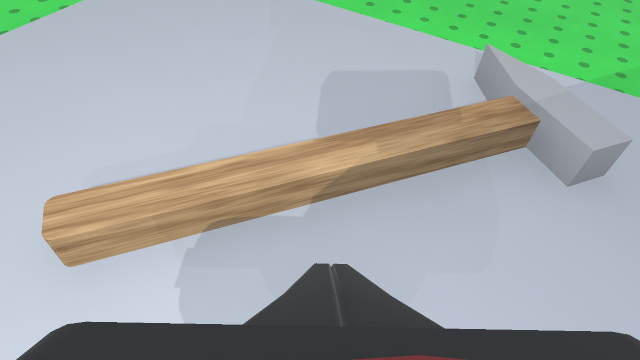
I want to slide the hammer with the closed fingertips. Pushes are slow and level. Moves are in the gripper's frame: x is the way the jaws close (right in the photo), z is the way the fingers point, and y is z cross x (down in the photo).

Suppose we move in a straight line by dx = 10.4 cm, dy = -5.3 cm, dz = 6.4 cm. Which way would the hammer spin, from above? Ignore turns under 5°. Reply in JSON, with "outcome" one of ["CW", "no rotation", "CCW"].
{"outcome": "no rotation"}
